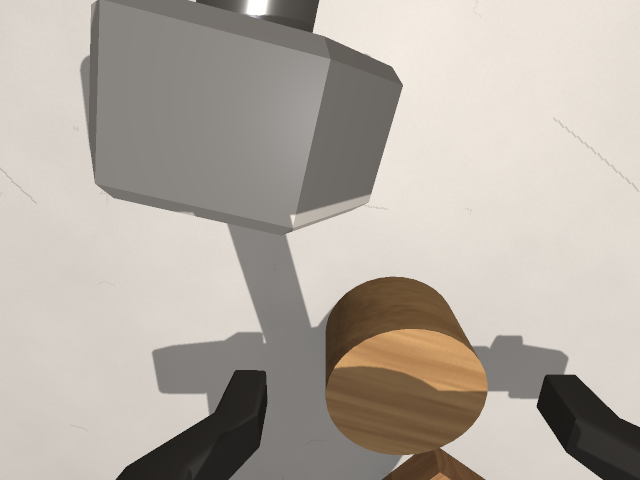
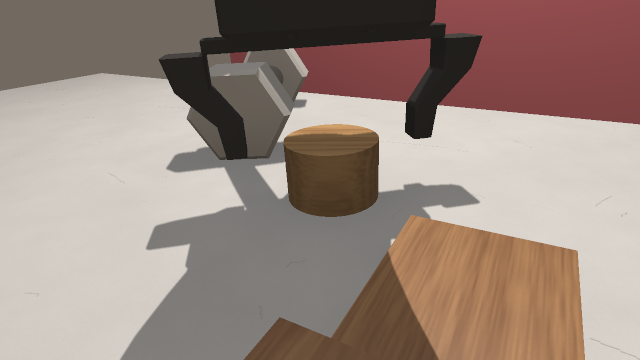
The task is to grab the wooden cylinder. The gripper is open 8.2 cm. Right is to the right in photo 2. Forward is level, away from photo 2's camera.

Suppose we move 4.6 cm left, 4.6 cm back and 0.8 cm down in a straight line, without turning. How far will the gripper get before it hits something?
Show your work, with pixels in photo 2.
Path of the gripper's tip: (330, 144) to (218, 206)
Height above the table: 2.8 cm to 2.0 cm
After 2.2 cm, a finger hits the wooden cylinder at (378, 148).
Answer: About 2.2 cm
